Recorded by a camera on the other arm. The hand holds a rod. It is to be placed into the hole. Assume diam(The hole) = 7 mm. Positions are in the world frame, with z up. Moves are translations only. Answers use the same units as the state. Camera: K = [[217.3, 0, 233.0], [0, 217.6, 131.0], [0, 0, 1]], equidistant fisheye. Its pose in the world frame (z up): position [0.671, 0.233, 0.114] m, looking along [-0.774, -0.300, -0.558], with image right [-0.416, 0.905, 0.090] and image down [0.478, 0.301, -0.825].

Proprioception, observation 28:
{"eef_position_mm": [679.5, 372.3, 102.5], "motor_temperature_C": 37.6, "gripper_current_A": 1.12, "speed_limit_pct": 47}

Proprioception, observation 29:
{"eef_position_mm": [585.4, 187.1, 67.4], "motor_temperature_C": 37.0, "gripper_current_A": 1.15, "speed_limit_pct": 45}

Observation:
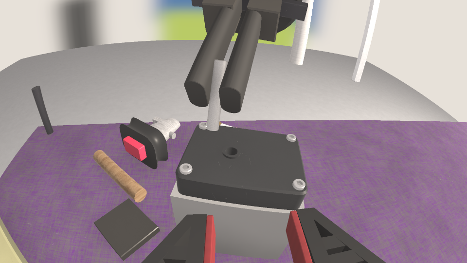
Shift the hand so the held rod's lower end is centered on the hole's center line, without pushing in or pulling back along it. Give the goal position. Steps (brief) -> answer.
Now at [585.4, 187.1, 67.4]
Move by [-1.7, 12.0, 0.0]
x: 585.4 - 1.7 = 583.7
y: 187.1 + 12.0 = 199.1
z: 67.4 + 0.0 = 67.4
Final answer: [583.7, 199.1, 67.4]
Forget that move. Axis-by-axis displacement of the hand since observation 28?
[-94.1, -185.2, -35.1]
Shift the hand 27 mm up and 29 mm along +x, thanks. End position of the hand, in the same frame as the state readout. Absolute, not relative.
[614.4, 187.1, 94.4]
